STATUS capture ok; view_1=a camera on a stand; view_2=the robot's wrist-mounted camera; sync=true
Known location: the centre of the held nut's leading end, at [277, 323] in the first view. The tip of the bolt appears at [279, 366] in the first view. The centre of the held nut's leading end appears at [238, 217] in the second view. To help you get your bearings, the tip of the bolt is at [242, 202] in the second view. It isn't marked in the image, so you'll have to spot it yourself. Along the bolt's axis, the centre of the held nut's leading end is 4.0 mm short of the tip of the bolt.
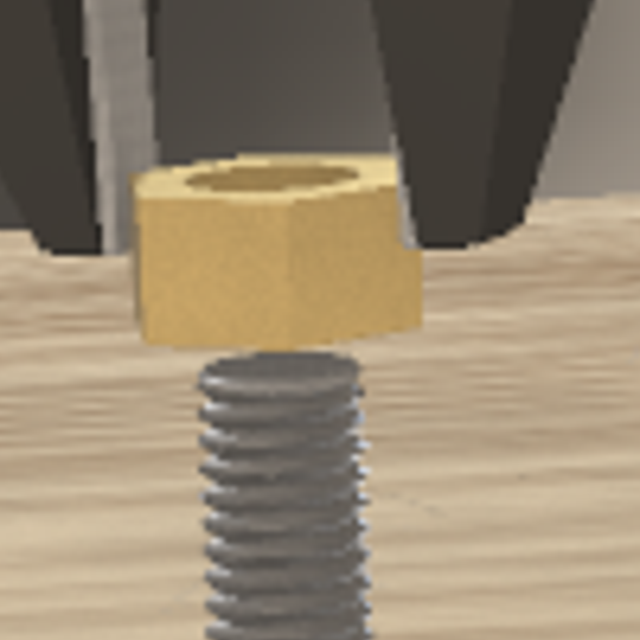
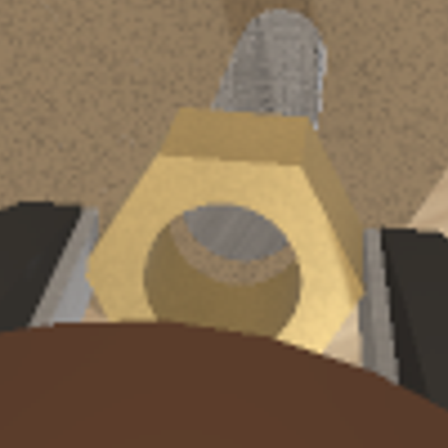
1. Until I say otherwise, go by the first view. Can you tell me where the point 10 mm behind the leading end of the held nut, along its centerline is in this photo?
[273, 216]

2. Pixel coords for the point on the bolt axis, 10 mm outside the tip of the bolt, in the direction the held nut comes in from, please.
[275, 259]

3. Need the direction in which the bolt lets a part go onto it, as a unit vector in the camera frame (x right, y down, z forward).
[0.04, 1.00, 0.03]

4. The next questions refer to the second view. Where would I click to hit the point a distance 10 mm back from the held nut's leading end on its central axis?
[227, 262]

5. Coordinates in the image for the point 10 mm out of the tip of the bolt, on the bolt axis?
[231, 243]

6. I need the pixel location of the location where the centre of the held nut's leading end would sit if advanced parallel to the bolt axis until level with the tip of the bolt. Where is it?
[242, 201]

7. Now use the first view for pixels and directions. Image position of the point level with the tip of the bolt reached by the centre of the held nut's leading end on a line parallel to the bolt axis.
[279, 366]

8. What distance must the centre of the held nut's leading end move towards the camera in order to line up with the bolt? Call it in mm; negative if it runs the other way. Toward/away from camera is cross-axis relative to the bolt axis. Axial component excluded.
0

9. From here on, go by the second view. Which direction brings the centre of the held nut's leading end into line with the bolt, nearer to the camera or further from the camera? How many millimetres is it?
0 mm
